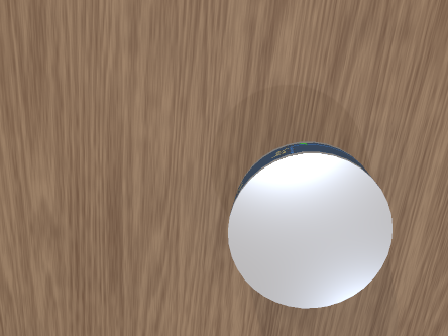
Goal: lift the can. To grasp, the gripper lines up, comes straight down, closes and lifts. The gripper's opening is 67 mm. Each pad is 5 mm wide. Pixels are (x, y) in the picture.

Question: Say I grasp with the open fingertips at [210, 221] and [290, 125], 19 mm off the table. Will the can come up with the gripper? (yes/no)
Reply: no
